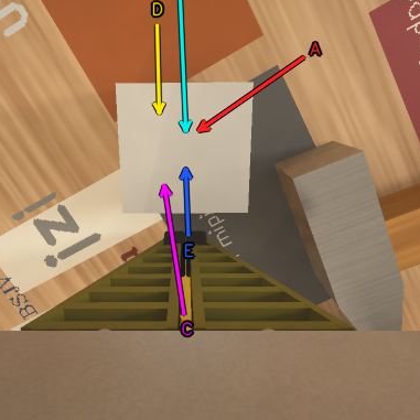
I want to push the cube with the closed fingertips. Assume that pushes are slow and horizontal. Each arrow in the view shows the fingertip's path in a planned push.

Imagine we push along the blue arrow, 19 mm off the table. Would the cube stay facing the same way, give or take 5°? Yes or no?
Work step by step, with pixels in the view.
The push goes from (188, 235) to (185, 169).
In the view, it goes mostly up.
The center of mass is at (184, 141).
The push's line passes through the center of mass.
Pushing up, through the center of mass, slides it with almost no turn.
Answer: Yes
